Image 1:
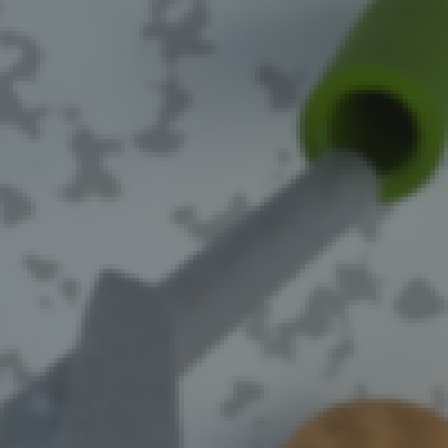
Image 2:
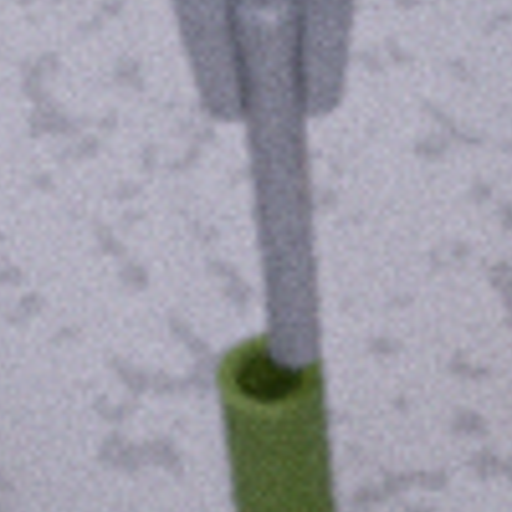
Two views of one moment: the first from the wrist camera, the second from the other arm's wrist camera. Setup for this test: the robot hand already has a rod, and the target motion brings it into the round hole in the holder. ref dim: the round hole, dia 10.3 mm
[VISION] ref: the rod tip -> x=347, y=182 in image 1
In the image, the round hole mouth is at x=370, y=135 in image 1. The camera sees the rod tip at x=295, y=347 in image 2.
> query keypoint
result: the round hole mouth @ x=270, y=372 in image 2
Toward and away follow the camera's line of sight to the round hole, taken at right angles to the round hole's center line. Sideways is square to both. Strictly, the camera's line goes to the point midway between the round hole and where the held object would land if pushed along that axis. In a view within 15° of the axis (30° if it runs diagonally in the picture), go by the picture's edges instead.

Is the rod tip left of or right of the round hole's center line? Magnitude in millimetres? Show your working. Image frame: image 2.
Tip at x=295, y=347, round hole at x=270, y=372
Gap along the axis ≈ 4.9 mm
Pushed straight in, it lands at x=298, y=370
Its miss has a component of 28.0 px right
Scale that way ≈ 6.76 px/mm
Offset = 28.0 / 6.76 = 4.1 mm
Answer: Right, 4.1 mm
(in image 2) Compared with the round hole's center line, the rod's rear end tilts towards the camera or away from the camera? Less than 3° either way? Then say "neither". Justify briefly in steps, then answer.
If it were straight, the rod would be seen about 43° from end-on
It's seen about 34° from end-on
Its rear end leans 43 - 34 = 9° towards the camera, so its tip points away from the camera
Answer: Towards
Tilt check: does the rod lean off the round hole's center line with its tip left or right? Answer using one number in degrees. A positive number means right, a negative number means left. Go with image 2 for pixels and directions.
0
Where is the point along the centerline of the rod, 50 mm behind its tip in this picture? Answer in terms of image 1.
x=158, y=337
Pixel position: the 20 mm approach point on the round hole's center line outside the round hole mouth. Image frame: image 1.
x=335, y=200
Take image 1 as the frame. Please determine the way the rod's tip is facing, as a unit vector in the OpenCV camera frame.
[0.37, -0.36, 0.85]
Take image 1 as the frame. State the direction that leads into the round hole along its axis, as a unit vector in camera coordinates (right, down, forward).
[0.22, -0.44, 0.87]
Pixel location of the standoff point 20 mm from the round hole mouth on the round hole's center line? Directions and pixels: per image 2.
x=259, y=276
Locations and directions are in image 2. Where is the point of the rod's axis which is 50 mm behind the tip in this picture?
x=275, y=127
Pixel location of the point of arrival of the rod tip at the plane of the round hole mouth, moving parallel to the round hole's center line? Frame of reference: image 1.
x=356, y=166
